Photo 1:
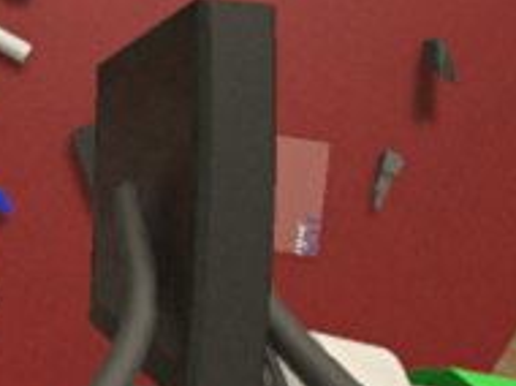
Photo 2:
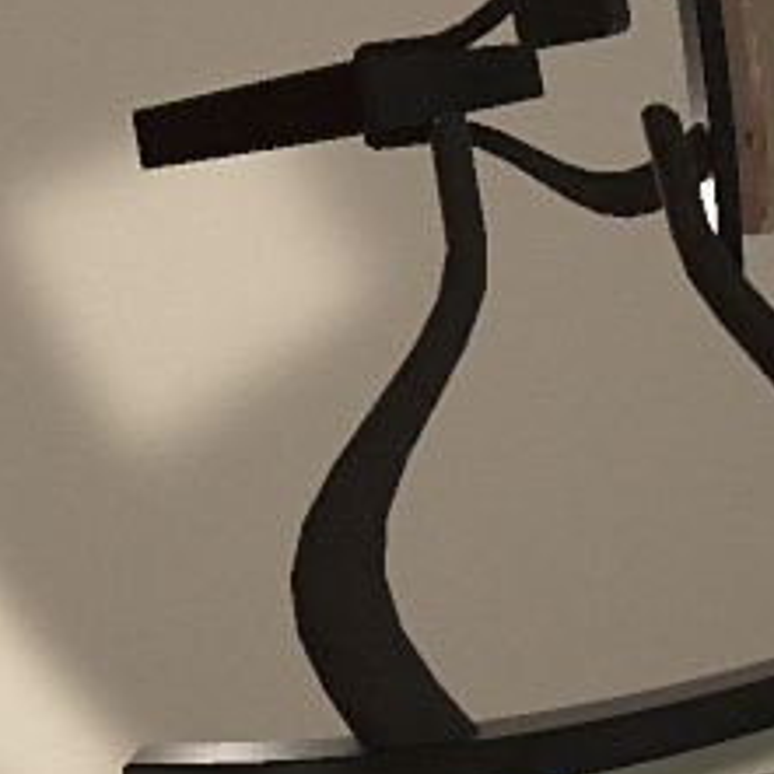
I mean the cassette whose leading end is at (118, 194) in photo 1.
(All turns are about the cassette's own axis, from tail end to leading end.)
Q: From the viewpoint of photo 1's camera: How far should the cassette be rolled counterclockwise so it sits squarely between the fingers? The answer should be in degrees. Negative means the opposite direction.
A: 4
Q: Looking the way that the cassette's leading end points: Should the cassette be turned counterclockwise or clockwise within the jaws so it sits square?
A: Counterclockwise
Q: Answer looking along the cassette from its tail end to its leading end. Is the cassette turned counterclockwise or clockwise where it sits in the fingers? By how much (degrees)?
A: Clockwise, 4°
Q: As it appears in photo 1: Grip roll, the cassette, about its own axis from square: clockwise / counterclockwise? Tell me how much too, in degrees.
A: Clockwise, 4°
